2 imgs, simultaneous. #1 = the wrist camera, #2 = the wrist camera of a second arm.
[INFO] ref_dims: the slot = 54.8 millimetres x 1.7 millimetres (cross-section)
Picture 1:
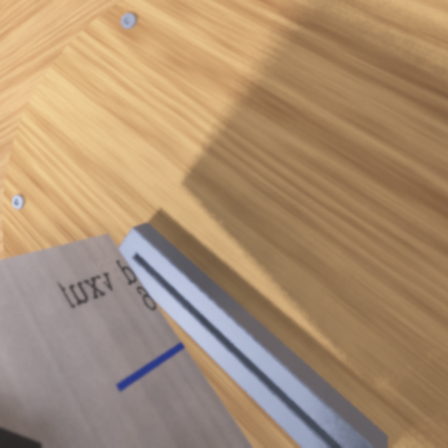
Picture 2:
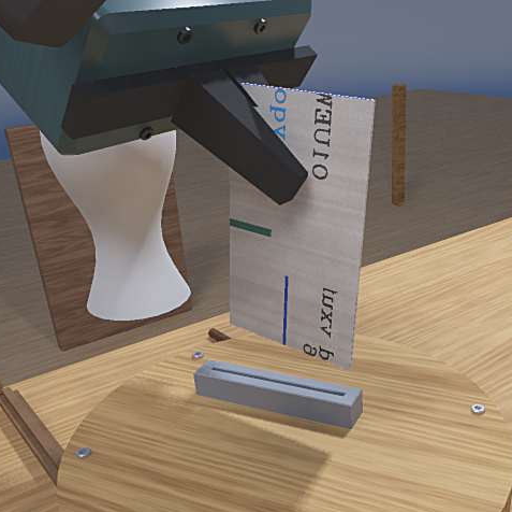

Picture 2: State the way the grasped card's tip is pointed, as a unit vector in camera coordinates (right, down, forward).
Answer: [-0.04, 0.90, 0.43]
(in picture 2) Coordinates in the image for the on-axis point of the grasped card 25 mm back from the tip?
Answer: (289, 280)
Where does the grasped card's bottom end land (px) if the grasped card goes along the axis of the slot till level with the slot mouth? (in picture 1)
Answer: (202, 320)
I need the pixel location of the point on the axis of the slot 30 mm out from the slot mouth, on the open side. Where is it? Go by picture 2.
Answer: (268, 307)
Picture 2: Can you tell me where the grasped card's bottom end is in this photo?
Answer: (287, 345)
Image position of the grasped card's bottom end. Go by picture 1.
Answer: (179, 340)
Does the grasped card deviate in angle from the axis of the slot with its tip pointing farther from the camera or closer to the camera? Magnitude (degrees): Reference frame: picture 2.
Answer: 1° closer
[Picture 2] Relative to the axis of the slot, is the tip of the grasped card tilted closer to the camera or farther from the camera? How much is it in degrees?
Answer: 1° closer
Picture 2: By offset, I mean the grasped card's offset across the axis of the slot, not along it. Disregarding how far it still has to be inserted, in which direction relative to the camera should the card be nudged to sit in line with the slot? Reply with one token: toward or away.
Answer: away
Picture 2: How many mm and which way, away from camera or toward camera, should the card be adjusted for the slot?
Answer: 2.9 mm away from the camera.
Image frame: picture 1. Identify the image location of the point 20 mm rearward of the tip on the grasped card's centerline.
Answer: (131, 371)
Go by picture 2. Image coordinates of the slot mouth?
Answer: (274, 380)
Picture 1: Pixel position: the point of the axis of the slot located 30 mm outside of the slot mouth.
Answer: (179, 392)
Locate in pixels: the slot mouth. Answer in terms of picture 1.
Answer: (224, 341)
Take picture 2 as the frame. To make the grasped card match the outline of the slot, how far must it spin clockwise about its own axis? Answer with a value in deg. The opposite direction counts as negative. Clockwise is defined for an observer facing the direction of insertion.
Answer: -12
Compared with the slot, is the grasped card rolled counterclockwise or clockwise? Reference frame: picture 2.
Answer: clockwise
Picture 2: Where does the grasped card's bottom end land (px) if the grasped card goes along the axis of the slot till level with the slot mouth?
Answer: (289, 383)
